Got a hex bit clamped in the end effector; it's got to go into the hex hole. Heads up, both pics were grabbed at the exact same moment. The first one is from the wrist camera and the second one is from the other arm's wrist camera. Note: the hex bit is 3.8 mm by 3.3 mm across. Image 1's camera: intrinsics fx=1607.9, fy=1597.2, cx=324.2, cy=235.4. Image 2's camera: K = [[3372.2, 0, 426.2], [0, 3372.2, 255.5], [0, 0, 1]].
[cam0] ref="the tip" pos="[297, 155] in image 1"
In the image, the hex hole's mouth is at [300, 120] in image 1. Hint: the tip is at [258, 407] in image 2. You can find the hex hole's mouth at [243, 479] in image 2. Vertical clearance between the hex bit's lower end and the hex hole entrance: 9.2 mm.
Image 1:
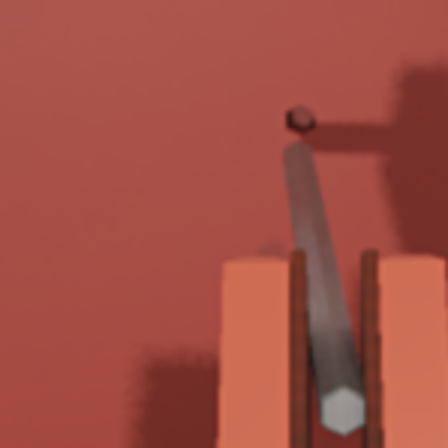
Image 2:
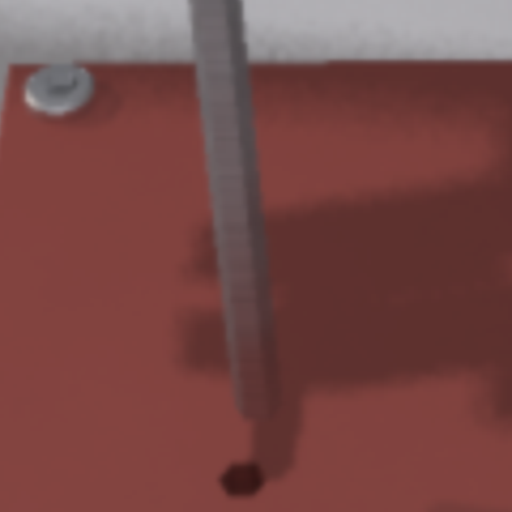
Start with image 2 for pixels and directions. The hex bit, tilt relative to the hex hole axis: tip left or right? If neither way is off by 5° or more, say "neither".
neither
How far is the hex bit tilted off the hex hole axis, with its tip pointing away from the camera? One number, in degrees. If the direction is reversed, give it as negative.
-3
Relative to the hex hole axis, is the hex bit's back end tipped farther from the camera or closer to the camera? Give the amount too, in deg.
3° farther
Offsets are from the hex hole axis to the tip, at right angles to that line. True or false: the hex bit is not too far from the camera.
True
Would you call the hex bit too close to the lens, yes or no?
Yes
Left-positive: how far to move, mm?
2.0 mm
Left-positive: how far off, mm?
-2.0 mm
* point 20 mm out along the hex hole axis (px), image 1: [297, 160]
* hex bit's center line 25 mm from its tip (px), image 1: [307, 214]
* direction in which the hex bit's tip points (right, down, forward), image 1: [-0.06, -0.29, 0.96]
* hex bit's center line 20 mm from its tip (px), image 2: [238, 219]
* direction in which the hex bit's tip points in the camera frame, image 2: [0.04, 0.73, 0.68]
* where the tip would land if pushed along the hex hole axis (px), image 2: [268, 482]
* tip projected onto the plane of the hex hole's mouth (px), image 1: [298, 137]
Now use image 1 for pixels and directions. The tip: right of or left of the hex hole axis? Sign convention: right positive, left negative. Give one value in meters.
-0.0002
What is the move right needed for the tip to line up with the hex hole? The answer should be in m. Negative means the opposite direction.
+0.0002
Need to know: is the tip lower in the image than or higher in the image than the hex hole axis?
lower
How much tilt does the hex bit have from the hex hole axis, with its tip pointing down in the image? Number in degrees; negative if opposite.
0
